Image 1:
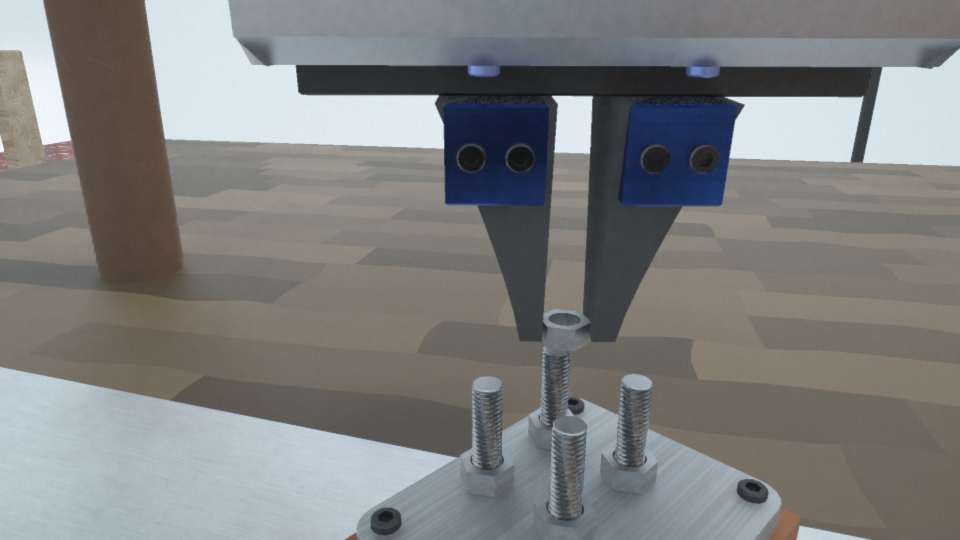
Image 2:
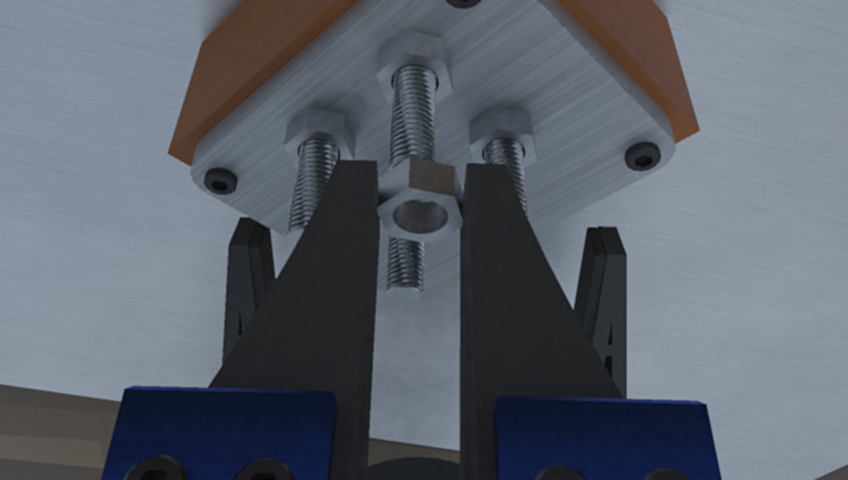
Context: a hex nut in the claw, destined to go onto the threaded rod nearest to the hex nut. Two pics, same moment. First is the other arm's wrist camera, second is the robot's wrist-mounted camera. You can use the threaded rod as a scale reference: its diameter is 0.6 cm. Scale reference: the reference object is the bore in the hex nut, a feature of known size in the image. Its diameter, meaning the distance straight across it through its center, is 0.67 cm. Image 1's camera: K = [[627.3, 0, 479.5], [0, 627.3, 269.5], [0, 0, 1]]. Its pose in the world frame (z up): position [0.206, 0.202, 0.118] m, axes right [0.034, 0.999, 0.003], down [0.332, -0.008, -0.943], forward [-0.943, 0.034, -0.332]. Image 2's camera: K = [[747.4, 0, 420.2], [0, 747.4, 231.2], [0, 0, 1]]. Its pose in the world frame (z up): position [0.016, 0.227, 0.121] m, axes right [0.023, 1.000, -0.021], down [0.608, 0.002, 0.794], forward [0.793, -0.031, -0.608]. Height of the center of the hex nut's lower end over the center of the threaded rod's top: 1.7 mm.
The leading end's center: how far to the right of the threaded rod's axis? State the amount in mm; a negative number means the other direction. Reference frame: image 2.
1.3
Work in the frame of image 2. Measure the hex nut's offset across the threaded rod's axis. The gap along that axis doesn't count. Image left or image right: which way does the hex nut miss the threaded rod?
Image right
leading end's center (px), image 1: (563, 341)
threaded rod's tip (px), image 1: (556, 348)
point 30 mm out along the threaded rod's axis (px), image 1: (563, 210)
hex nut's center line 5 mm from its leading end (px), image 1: (564, 319)
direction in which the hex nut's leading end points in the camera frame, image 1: [0.00, 0.94, 0.33]
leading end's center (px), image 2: (421, 185)
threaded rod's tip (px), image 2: (411, 174)
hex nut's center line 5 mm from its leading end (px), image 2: (420, 216)
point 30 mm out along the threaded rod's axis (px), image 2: (403, 396)
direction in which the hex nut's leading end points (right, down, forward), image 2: [0.02, -0.79, 0.61]
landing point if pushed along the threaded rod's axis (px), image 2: (421, 174)
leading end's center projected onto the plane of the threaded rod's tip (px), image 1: (562, 348)
